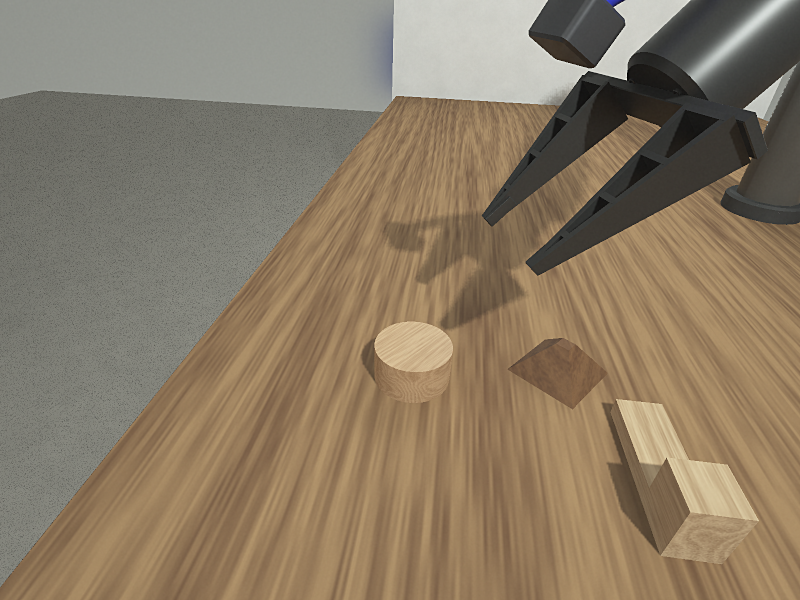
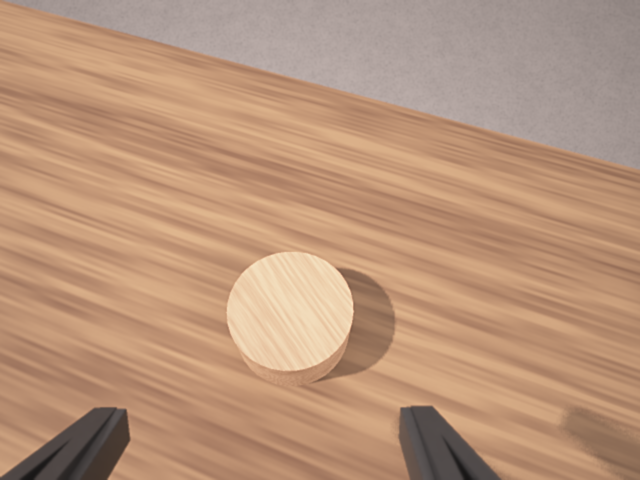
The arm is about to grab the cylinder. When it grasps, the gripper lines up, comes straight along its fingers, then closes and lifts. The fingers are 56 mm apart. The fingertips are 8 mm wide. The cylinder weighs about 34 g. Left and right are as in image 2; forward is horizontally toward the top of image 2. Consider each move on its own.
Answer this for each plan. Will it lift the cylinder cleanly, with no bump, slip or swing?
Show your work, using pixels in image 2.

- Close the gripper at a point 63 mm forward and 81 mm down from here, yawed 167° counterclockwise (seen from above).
Open fingertips: [231, 283] and [354, 308]
Their height above the table: 17 mm
Way in: clear.
The fingers overlap it by 19 mm from their tips.
Width at the pads: 49 mm
Once gripped, the pads press on it about 15° from head-on.
Weight: about 34 g
Center of mass: [291, 318]
The pads can hold that.
Answer: Yes.

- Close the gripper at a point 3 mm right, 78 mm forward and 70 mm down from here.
Open fingertips: [235, 255] and [363, 255]
Their height above the table: 28 mm
Way in: clear.
The fingers overlap it by 3 mm from their tips.
They meet a corner or a slope.
That's too steep for friction to hold.
Answer: No.

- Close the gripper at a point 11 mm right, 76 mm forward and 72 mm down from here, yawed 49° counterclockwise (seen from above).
Open fingertips: [273, 306] and [356, 220]
Their height above the table: 26 mm
Way in: a finger hits the cylinder at [280, 318].
Answer: No.

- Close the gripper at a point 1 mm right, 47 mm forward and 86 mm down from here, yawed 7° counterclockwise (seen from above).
Open fingertips: [227, 342] and [356, 328]
Their height above the table: 12 mm
Way in: clear.
The fingers overlap it by 24 mm from their tips.
Width at the pads: 50 mm
Once gripped, the pads press on it about 10° from head-on.
Weight: about 34 g
Center of mass: [291, 318]
The pads can hold that.
Answer: Yes.
